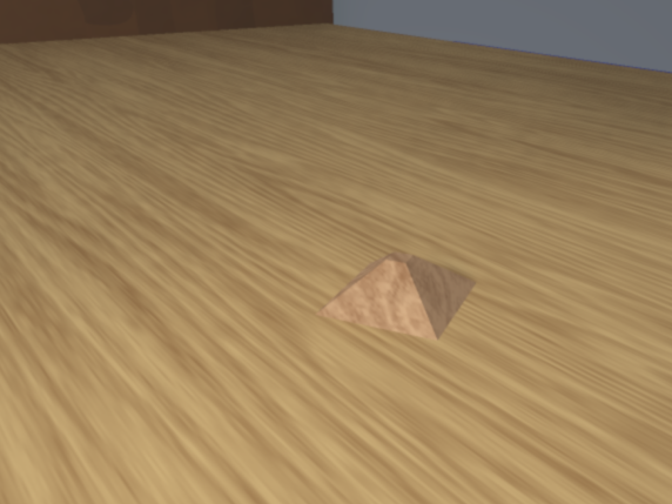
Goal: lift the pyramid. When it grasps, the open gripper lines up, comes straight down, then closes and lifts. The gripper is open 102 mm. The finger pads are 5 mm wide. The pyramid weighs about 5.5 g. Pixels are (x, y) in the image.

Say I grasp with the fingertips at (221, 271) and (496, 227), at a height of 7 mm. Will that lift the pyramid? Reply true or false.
false
